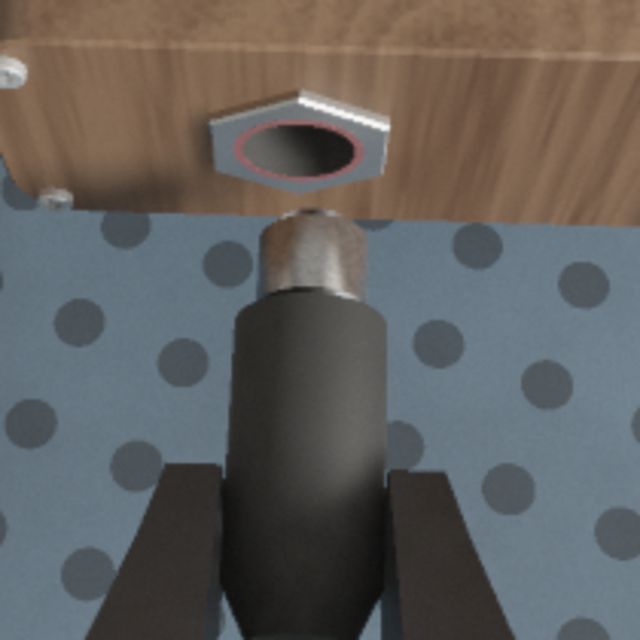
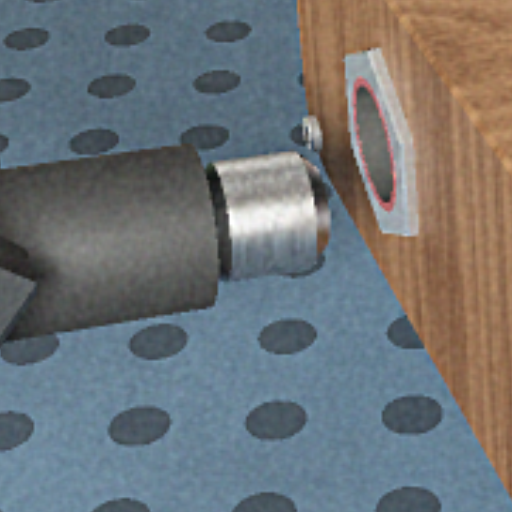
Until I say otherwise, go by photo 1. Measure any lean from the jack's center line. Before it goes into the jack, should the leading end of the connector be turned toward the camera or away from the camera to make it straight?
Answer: toward
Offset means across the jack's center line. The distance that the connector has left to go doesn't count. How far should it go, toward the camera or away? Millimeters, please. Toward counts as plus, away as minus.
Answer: +5.3 mm
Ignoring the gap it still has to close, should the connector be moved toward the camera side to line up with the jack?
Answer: Yes
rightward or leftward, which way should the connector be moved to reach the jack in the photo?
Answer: leftward
